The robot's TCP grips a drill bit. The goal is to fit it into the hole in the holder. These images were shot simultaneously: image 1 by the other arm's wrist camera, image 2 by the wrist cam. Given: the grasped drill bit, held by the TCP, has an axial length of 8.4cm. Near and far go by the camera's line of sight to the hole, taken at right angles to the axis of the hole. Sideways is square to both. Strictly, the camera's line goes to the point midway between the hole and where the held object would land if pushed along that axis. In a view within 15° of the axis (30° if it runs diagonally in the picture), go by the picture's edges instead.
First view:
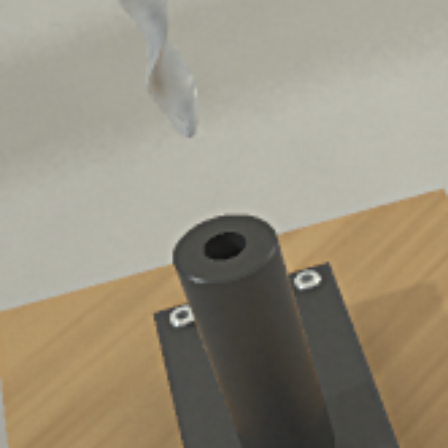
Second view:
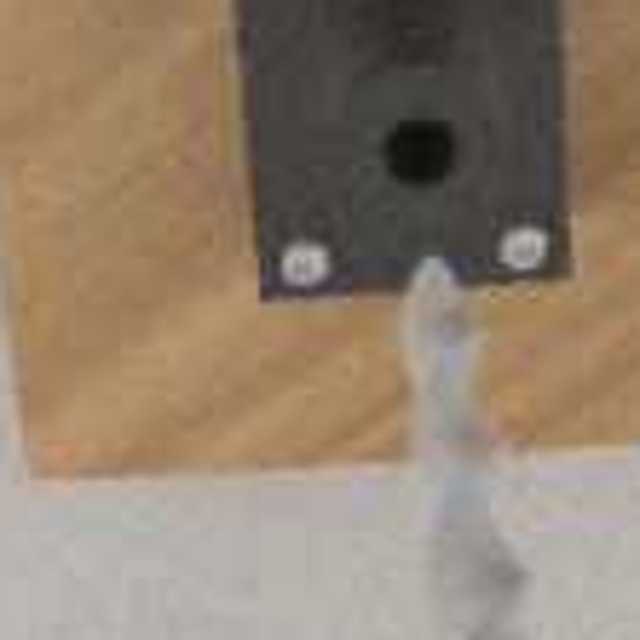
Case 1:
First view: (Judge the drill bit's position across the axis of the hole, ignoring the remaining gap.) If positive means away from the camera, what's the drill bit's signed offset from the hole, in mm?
-1 mm
